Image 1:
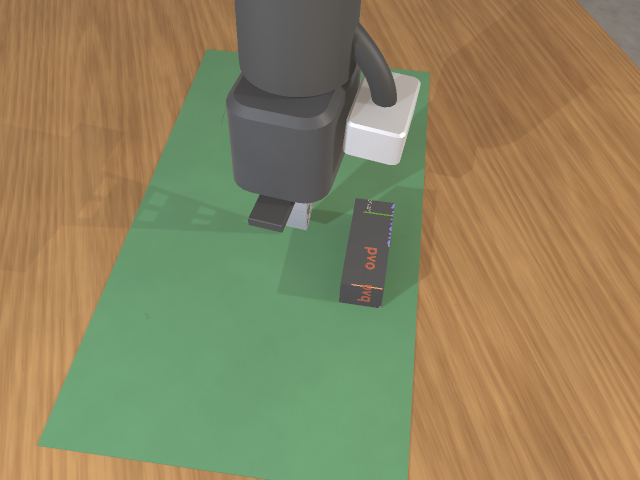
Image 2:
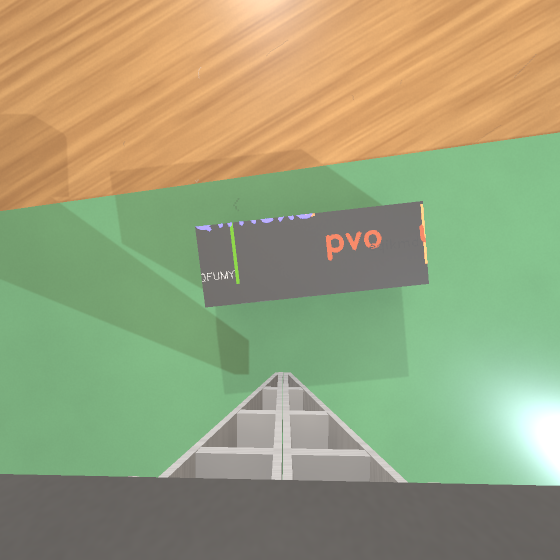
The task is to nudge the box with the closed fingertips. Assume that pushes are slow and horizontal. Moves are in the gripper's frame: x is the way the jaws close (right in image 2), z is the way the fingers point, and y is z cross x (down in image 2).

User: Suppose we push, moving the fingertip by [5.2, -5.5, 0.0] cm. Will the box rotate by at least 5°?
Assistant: Yes

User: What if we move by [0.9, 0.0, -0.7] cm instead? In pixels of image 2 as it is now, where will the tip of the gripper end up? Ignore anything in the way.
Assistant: [306, 400]

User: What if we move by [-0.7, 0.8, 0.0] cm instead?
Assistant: [264, 409]
